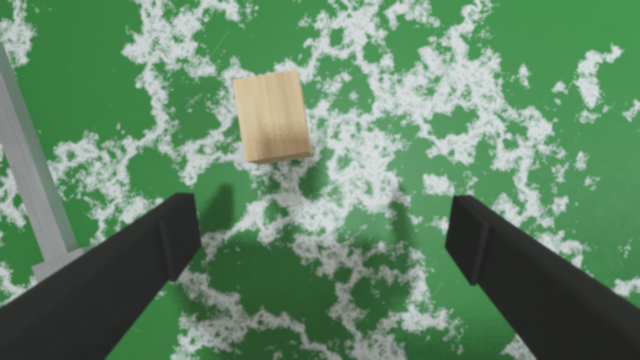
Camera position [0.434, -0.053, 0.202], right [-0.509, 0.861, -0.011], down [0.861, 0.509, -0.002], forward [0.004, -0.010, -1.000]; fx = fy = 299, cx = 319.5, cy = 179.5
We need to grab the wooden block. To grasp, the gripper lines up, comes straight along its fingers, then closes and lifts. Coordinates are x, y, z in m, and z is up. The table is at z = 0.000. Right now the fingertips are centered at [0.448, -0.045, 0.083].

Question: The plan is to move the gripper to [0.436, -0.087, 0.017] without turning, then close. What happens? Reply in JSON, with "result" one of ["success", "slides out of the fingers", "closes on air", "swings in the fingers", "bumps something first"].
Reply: {"result": "success"}

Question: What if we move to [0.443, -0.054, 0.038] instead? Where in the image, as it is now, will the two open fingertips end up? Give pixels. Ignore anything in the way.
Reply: [224, 193] and [404, 195]

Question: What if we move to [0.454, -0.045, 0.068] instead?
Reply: [205, 227] and [426, 229]

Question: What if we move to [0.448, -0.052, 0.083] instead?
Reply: [185, 211] and [434, 213]

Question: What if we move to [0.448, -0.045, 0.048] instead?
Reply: [227, 211] and [420, 213]
